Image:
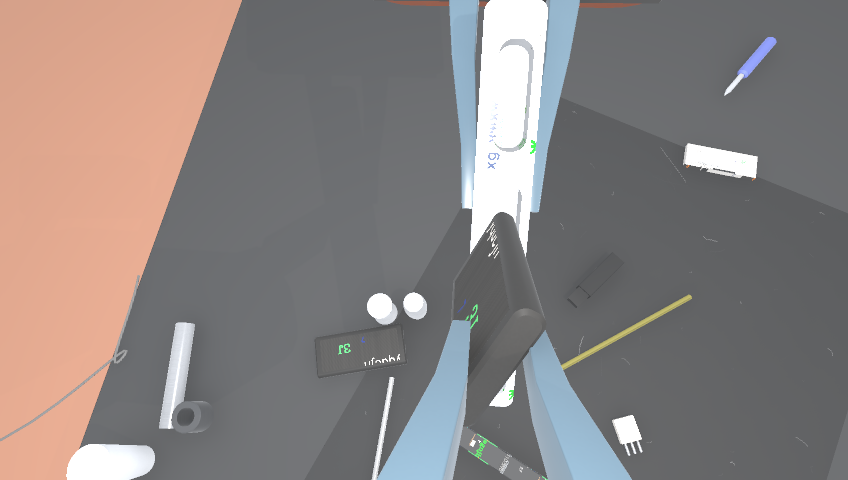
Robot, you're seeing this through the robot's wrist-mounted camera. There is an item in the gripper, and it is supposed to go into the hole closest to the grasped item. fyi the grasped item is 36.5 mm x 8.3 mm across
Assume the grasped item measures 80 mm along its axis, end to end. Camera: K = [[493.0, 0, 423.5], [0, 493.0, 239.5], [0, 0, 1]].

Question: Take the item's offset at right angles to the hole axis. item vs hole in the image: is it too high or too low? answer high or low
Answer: low
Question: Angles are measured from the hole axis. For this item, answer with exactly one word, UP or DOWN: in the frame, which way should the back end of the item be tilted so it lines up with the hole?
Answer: UP
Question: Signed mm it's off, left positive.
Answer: 8 mm
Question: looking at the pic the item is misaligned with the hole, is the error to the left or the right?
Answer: to the left
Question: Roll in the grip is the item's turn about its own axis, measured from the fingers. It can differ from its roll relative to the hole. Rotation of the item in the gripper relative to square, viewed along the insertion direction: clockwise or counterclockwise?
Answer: Clockwise
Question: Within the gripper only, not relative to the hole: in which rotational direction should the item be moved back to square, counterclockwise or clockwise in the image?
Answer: Counterclockwise
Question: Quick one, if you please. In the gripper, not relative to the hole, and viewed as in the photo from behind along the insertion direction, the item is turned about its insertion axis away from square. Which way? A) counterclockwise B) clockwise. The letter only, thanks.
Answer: B
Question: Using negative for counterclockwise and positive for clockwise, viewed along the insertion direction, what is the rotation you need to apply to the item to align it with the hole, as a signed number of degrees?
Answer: -27°
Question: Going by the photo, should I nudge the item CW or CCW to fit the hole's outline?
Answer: Nudge it 27° CCW.
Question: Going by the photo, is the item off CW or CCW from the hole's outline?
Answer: It's off 27° CW.
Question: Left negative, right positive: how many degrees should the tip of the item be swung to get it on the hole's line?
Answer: 2°
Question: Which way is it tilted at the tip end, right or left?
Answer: left
